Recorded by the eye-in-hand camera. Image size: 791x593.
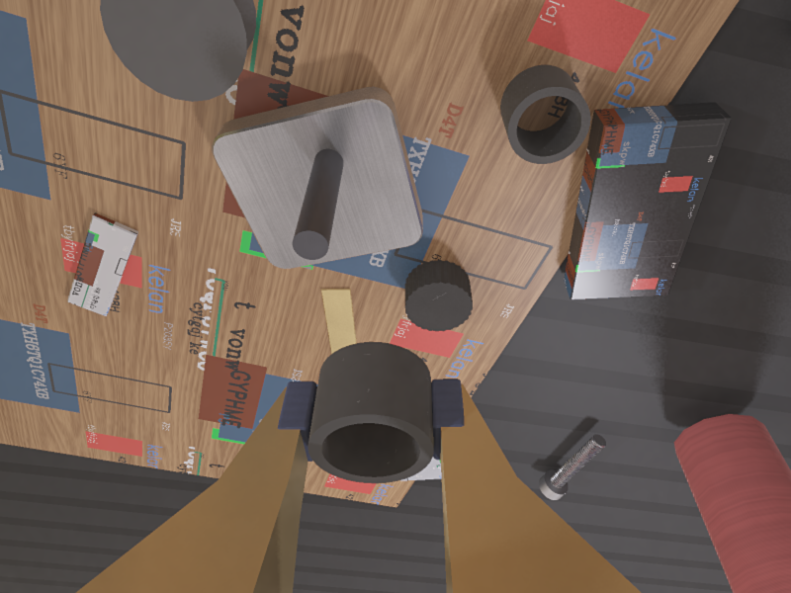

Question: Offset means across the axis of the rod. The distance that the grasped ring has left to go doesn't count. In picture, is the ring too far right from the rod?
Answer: Yes
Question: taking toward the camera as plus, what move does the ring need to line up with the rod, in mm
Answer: +3.4 mm
